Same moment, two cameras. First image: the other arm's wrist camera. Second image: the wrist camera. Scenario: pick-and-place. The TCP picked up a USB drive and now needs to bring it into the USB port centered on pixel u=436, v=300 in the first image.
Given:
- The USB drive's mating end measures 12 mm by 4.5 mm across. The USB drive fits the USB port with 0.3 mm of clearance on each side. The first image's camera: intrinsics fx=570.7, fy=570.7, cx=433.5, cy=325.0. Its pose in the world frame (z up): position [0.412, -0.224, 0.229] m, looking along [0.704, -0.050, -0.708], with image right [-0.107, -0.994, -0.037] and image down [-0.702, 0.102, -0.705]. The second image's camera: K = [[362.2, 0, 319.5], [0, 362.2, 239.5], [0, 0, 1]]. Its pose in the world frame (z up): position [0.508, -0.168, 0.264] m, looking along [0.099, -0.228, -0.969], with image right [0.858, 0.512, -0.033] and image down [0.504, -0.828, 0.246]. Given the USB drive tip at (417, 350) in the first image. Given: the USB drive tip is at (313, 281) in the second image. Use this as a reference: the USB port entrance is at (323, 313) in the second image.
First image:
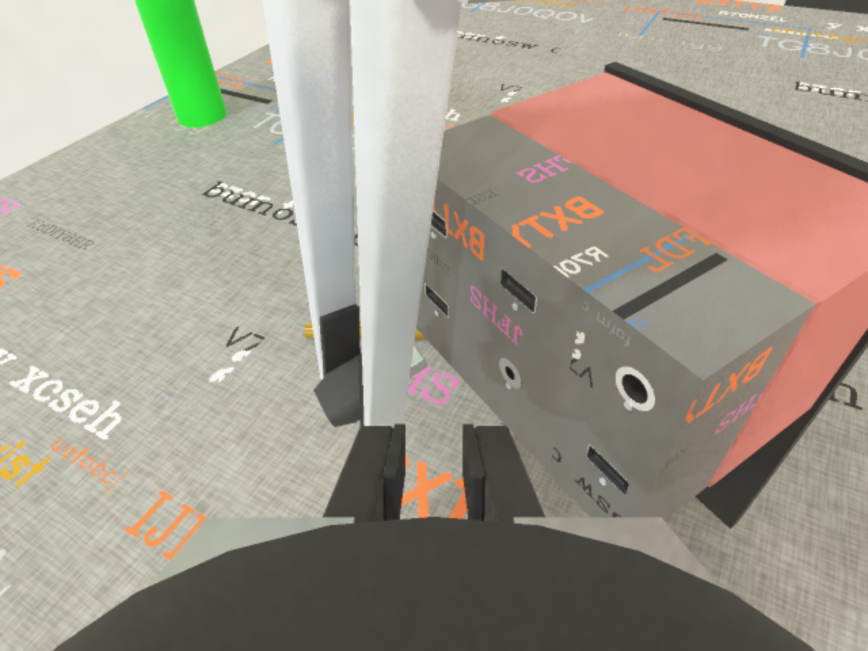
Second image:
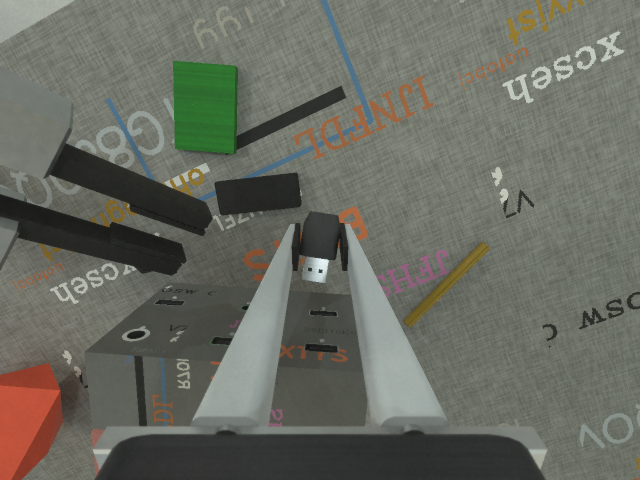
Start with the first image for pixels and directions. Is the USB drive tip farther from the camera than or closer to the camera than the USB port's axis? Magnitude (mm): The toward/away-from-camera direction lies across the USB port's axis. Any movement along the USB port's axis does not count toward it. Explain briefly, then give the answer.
The first image: tip at (417, 350), USB port at (436, 300)
The second image: tip at (313, 281), USB port at (323, 313)
Let g be the gap along the axis, d the offset away from the first image's camera, and s the offset downward in the first image
s ≈ 11.6 mm
In the first image it looks 12.3 mm out along the axis: 0.92 g + 0.39 d - 0.01 s = 12.3
In the second image it looks -6.0 mm across the axis (right is positive): 0.65 d - 0.76 s = -6.0
Solving: g = 11.7 mm, d = 4.3 mm
Answer: farther, 4.3 mm
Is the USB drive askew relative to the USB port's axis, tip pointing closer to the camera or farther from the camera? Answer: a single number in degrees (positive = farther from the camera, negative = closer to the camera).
-14
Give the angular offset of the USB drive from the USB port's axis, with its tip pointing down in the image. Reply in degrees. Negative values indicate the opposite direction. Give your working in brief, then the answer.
Tip at (417, 350)
30 mm back along its center line: (335, 401)
If it were straight, that would be at (332, 394)
The difference has a component of 8.6 px down in the image
At about 3.31 px/mm, that's 8.6 / 3.31 = 2.6 mm
Its tail end leans asin(2.6 / 30) = 5° that way, so its tip points up in the image
Answer: -5
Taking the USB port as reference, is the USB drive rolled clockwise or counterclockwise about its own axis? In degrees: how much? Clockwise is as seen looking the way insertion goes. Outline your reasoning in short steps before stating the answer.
Across its tip, its midline runs from (409, 339) to (426, 362)
Matched to the USB port, that would run from (409, 338) to (426, 363)
So it's rolled about 2° counterclockwise
Answer: counterclockwise, 2°
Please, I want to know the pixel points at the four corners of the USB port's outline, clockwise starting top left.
(425, 283), (448, 305), (448, 317), (426, 295)
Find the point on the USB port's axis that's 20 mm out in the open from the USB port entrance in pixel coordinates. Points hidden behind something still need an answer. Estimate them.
(381, 326)
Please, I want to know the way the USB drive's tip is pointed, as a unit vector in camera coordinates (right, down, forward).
[0.85, -0.51, 0.13]
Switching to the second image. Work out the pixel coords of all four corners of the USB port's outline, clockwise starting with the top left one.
(310, 310), (336, 312), (336, 316), (309, 314)
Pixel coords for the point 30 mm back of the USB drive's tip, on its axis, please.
(322, 221)
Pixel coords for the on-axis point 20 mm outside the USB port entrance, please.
(326, 273)
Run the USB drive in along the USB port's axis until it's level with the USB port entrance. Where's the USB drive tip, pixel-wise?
(312, 303)
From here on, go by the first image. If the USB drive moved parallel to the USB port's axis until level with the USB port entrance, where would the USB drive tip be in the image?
(448, 335)
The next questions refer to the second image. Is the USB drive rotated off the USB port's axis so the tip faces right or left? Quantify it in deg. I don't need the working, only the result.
left, 5°
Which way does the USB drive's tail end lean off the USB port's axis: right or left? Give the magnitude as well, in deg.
right, 5°
